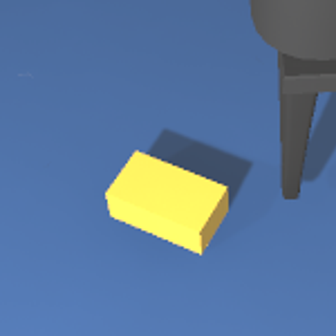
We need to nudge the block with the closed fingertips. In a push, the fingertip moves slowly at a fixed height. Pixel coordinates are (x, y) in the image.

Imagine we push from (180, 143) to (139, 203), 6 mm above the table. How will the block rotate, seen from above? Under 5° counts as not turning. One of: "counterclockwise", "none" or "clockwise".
counterclockwise
